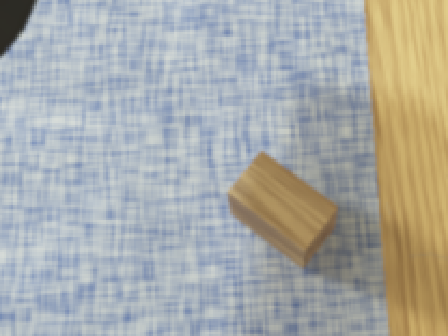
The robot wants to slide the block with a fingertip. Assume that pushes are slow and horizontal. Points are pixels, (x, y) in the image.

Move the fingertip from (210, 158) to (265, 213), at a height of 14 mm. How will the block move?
It slides, and turns counterclockwise by about 25° (seen from above).
